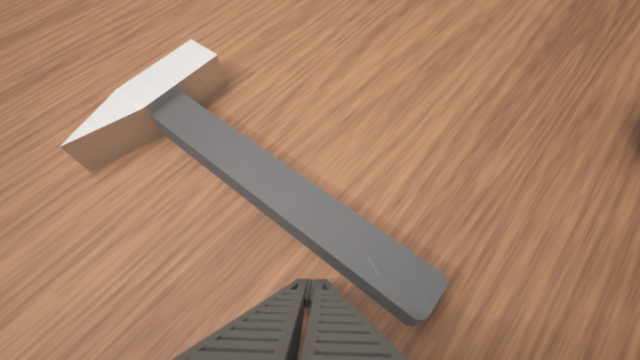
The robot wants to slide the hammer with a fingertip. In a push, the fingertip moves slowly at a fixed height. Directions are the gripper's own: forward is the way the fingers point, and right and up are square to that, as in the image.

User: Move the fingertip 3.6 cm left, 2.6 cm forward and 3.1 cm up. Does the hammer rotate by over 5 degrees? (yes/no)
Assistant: no

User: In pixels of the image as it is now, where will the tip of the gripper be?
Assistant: (242, 196)
